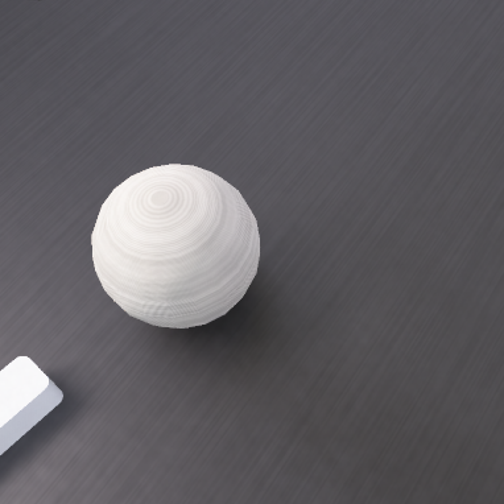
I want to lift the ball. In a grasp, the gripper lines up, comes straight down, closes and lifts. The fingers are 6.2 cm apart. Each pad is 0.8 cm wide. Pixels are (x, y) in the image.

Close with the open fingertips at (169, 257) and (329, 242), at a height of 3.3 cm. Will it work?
No.
